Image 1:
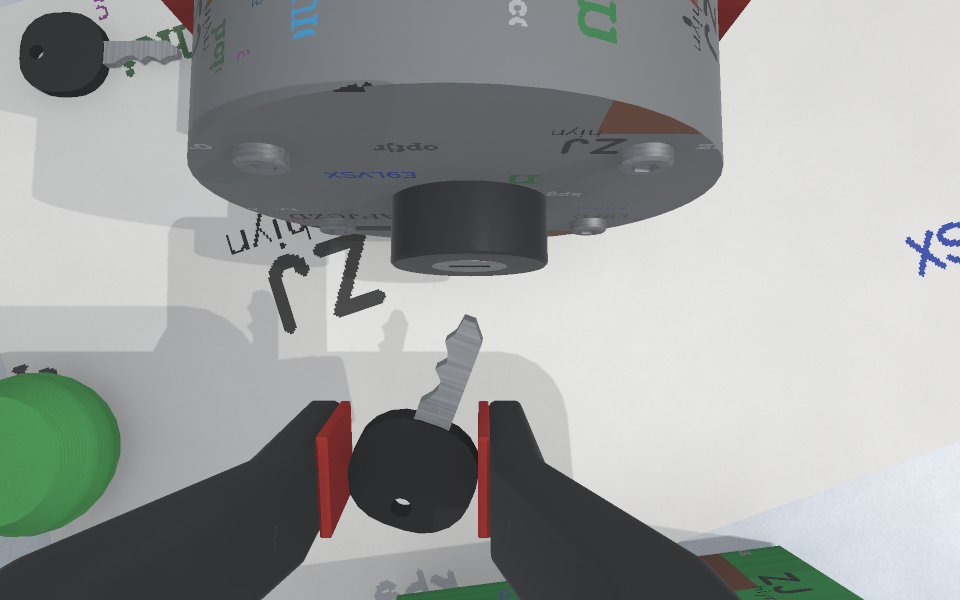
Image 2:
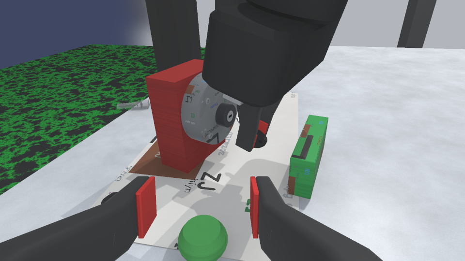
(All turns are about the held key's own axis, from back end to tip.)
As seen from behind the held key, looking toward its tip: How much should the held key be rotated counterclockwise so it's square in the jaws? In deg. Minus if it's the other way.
-4.2
